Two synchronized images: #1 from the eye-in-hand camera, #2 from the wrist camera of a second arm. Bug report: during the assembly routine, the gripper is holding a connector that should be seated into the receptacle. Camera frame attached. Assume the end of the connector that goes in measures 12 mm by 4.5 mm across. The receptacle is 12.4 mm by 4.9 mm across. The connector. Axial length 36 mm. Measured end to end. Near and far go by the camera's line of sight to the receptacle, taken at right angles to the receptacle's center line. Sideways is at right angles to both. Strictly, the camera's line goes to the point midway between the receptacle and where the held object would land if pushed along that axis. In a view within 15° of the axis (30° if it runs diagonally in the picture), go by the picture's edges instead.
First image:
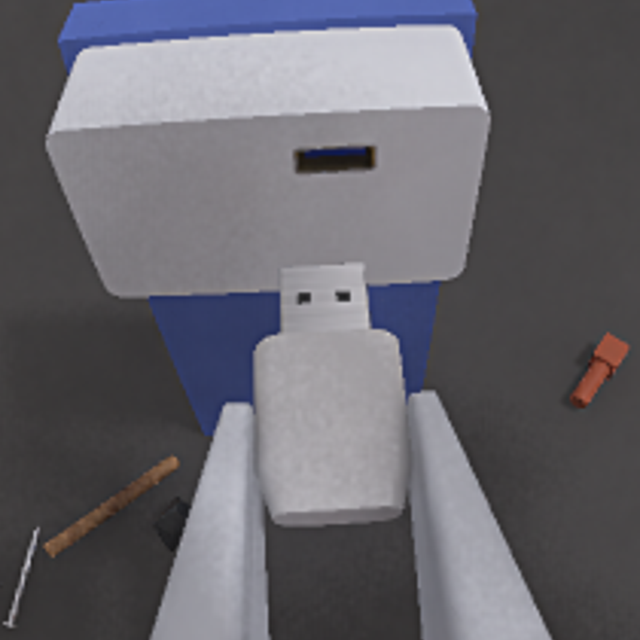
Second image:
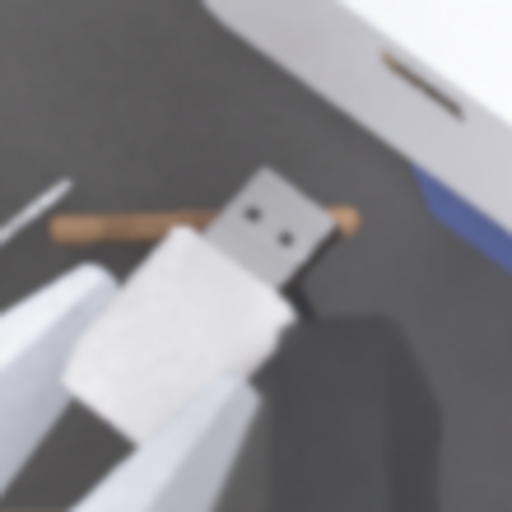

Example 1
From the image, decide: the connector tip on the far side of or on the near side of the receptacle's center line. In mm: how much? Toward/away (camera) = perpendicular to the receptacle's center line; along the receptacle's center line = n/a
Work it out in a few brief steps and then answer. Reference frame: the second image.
The second image: leading end at (304, 199), receptacle at (422, 85)
The first image: leading end at (322, 274), receptacle at (335, 159)
Let g be the gap along the axis, d the offset away from the second image's camera, and s the offset to the right in the second image
s ≈ -1.5 mm
In the second image it looks 20.3 mm out along the axis: 0.97 g + 0.25 d = 20.3
In the first image it looks 16.1 mm out along the axis: 0.69 g + 0.65 d + 0.32 s = 16.1
Solving: g = 19.8 mm, d = 4.5 mm
Final answer: 4.5 mm to the far side
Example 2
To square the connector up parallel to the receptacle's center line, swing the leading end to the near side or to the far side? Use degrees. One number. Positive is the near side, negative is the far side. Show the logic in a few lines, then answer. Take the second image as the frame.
If it were straight, the connector would be seen about 80° from end-on
It's seen about 80° from end-on
Its tail end leans 80 - 80 = 0°
Final answer: 0
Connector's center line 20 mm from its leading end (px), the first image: (329, 398)
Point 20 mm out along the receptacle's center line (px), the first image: (344, 258)
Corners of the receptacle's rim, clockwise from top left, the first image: (295, 150), (374, 146), (374, 168), (297, 172)
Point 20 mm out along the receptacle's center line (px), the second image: (316, 204)
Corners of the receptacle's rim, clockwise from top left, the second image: (381, 49), (458, 104), (463, 121), (388, 67)
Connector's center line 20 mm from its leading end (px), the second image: (195, 320)
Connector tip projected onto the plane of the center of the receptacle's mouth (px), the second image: (408, 84)
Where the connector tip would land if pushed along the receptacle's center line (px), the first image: (316, 176)
